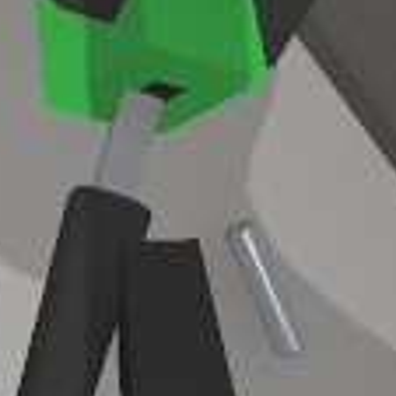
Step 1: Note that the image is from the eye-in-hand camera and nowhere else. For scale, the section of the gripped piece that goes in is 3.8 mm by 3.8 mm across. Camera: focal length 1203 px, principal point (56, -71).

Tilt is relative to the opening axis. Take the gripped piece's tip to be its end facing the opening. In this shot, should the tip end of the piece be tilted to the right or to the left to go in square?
It should be tilted to the left.
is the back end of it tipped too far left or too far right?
left
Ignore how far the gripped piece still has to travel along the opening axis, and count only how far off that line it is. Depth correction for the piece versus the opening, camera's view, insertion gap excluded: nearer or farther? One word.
farther
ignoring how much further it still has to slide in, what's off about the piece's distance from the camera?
it's too close
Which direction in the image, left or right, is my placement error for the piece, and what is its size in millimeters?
Left, 1.6 mm
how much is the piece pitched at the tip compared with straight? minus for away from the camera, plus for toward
-5°
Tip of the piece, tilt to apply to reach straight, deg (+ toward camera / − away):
5°
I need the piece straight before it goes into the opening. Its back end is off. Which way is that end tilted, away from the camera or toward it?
Toward the camera.
